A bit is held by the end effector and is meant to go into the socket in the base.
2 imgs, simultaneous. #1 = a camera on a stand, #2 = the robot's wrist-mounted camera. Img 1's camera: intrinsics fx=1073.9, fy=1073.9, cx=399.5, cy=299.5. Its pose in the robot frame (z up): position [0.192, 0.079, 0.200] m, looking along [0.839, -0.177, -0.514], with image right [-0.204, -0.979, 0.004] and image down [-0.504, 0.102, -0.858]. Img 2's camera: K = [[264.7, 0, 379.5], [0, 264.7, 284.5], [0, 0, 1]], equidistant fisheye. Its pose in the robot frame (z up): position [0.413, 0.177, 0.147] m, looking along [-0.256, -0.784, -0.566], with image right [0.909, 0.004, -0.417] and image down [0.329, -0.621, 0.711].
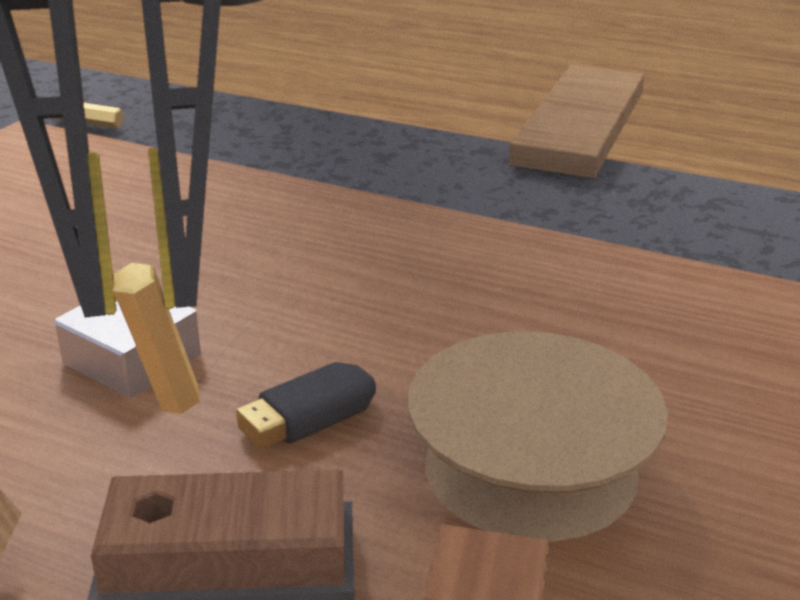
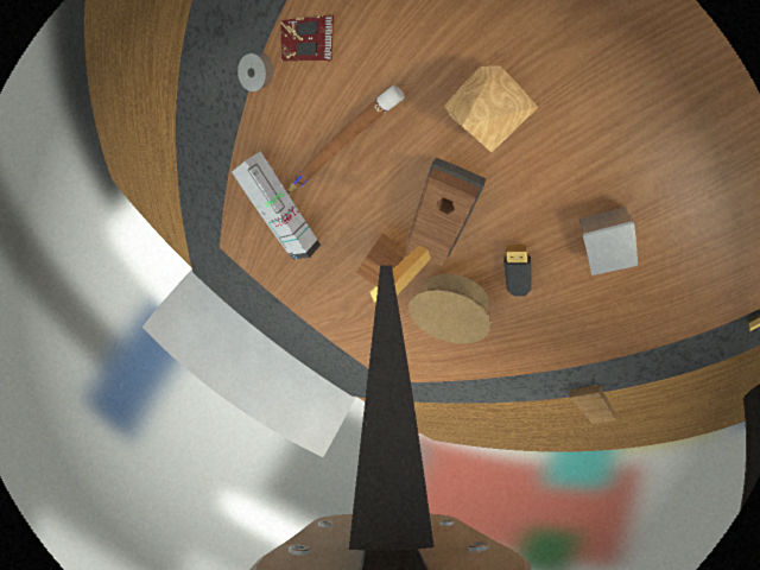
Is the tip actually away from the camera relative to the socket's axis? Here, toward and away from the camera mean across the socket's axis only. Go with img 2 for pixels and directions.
yes
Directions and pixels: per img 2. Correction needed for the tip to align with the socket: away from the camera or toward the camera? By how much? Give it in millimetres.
toward, 9.9 mm
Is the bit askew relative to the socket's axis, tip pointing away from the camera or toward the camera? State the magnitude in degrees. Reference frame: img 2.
away, 8 degrees
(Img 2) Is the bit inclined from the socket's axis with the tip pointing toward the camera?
no
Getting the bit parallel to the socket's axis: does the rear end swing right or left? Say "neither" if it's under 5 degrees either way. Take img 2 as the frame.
right
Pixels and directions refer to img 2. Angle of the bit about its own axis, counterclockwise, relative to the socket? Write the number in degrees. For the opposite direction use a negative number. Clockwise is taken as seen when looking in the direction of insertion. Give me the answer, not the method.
9
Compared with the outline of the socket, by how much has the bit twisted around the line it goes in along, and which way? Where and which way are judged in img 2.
Anticlockwise, 9°.
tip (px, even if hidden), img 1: (181, 400)
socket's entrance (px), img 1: (153, 506)
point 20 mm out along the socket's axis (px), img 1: (143, 440)
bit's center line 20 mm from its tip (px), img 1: (156, 337)
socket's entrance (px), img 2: (445, 206)
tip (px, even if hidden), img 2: (422, 254)
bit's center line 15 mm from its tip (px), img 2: (407, 269)
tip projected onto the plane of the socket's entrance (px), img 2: (439, 219)
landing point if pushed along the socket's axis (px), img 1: (194, 506)
